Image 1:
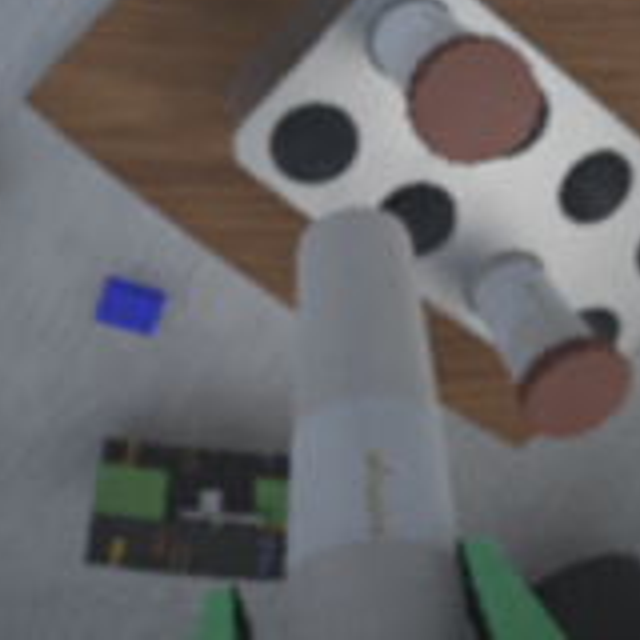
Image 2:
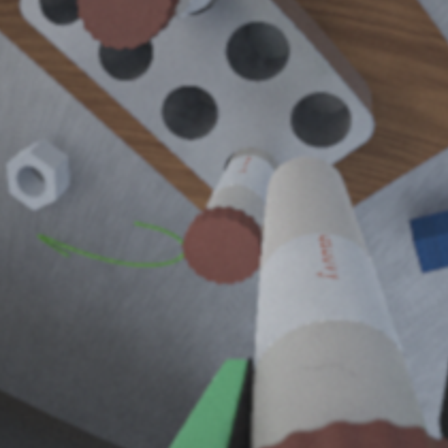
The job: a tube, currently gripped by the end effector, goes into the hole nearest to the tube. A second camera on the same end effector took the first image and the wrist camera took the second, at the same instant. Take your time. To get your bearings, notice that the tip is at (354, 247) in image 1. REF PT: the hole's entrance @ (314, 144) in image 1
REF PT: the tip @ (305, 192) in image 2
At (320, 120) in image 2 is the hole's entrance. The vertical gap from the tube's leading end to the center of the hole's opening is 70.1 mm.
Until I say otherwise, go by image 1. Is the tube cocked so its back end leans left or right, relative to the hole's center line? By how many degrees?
left, 8 deg

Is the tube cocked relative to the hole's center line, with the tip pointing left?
no

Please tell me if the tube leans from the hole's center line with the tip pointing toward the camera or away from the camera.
toward
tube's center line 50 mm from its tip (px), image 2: (315, 265)
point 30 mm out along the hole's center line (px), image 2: (316, 145)
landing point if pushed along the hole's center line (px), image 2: (318, 121)
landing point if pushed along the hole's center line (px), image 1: (317, 142)
